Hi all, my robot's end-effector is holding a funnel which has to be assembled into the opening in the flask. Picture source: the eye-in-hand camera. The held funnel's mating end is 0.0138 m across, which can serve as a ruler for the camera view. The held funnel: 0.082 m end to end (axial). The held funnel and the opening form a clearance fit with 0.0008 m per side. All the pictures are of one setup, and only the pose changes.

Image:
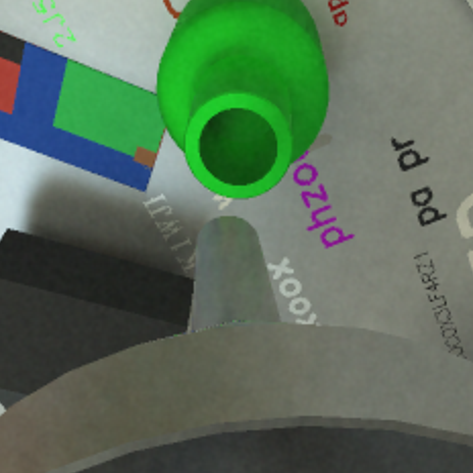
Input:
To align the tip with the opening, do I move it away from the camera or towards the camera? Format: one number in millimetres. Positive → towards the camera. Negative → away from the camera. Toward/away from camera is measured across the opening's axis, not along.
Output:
8.2
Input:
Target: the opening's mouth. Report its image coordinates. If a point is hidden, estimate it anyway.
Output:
[238, 148]
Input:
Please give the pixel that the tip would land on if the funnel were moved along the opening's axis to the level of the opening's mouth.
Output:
[233, 187]

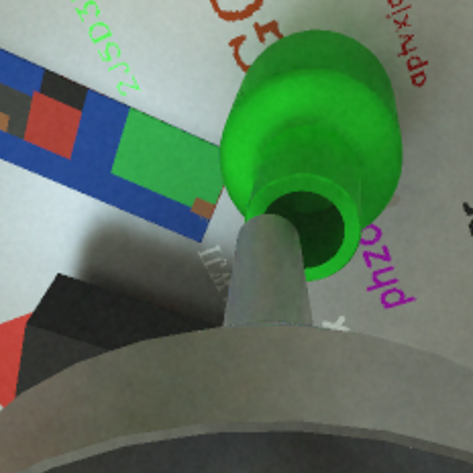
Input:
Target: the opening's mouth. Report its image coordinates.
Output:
[302, 231]
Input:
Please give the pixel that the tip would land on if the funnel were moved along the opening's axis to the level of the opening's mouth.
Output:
[271, 227]

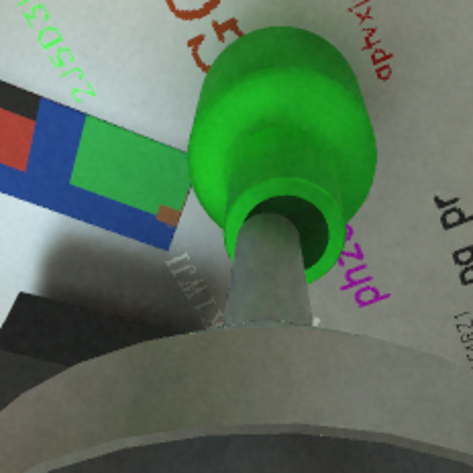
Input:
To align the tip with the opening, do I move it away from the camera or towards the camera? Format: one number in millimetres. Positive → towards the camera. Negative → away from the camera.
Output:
0.8
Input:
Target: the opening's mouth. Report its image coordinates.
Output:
[284, 236]
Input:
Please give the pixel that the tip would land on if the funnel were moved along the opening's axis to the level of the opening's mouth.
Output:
[268, 241]

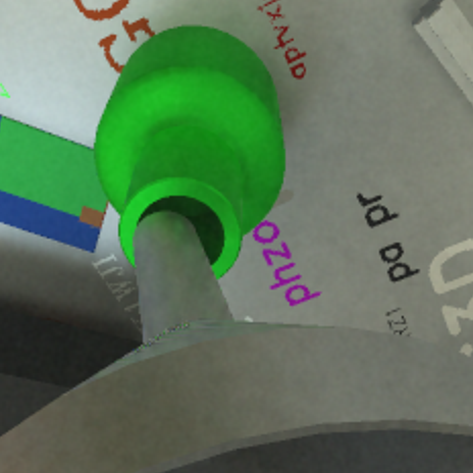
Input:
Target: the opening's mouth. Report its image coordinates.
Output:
[180, 237]
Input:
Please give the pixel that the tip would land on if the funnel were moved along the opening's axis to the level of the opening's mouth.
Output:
[165, 237]
